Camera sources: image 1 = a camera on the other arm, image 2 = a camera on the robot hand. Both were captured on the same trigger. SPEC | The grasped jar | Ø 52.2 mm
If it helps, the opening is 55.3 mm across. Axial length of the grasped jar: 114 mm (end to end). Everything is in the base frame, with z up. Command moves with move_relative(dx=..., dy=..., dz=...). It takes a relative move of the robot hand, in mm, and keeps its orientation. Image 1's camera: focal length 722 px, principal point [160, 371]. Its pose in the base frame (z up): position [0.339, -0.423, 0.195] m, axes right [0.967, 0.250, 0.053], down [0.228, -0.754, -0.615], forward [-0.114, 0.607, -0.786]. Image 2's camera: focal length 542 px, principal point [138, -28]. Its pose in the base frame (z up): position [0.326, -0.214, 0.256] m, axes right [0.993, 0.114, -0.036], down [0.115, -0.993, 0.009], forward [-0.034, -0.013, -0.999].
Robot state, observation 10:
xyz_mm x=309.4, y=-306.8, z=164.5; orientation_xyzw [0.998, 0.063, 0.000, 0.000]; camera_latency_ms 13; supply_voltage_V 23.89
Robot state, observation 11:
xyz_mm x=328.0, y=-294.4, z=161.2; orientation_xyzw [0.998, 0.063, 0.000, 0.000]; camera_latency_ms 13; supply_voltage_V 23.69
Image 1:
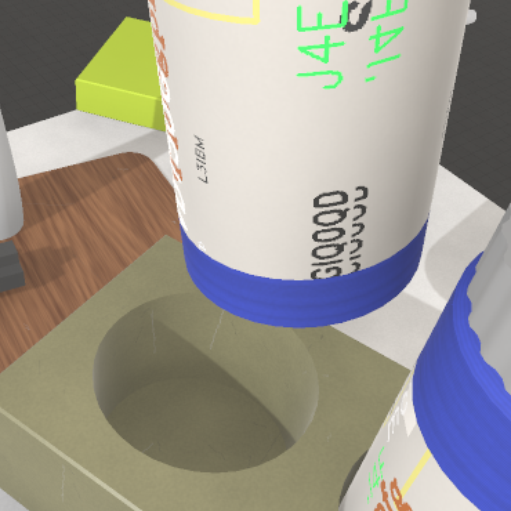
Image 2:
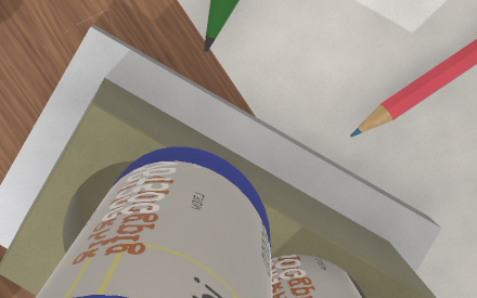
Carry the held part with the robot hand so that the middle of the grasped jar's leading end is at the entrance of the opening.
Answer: move_relative(dx=-14.7, dy=-18.8, dz=-28.4)
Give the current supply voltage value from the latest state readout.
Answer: 23.69 V
